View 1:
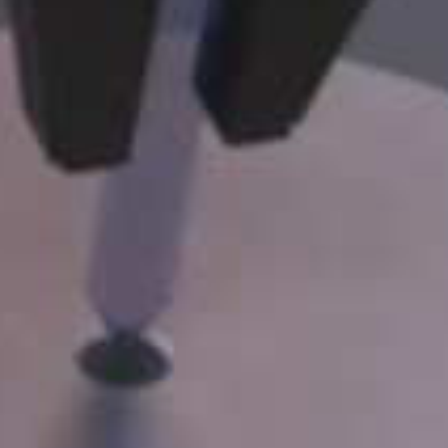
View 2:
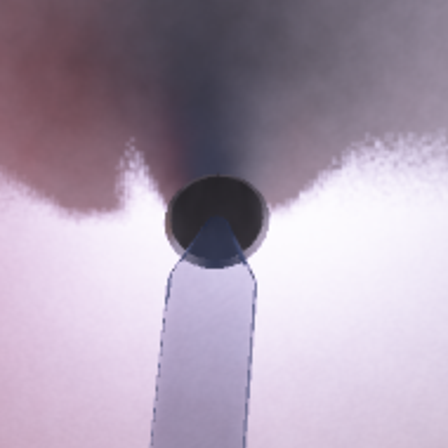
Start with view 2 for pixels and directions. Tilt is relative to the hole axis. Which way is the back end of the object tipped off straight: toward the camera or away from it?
The back end is tipped away from the camera.
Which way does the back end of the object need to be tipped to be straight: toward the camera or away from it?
The back end needs to be tipped toward the camera.
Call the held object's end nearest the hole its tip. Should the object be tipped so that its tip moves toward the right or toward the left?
Its tip should move toward the left.
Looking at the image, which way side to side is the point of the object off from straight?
Right
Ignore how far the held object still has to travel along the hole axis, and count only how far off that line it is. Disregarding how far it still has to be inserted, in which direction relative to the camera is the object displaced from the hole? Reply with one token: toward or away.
toward
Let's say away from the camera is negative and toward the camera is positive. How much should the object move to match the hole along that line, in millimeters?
-1.1 mm
